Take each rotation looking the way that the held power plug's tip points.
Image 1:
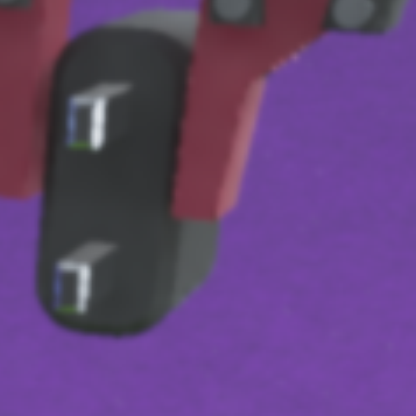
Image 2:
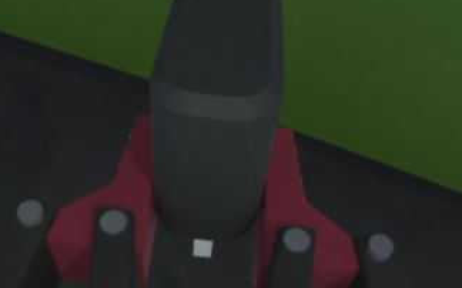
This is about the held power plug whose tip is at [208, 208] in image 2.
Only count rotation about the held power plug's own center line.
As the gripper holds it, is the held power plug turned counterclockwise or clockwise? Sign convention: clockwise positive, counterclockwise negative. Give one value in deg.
1

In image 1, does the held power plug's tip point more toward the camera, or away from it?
Toward

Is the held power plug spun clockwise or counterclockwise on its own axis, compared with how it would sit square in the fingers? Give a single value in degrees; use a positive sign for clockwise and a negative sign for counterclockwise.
1
